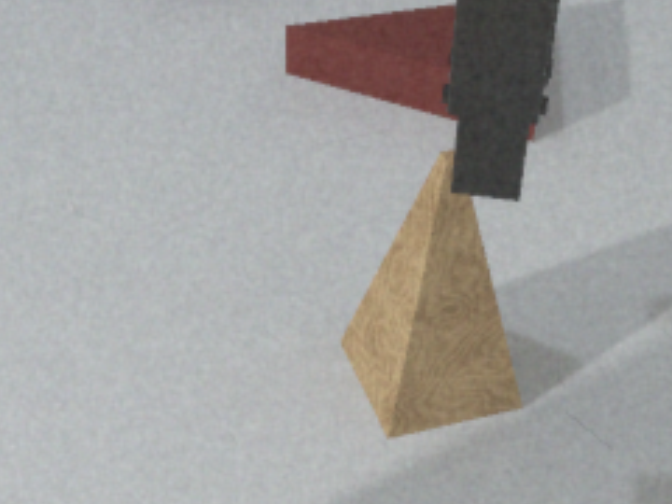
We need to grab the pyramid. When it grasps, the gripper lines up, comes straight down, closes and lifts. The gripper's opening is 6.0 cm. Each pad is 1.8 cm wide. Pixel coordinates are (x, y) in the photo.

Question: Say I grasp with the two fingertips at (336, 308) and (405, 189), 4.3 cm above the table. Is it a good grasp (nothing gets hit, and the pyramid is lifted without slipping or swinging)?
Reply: No.
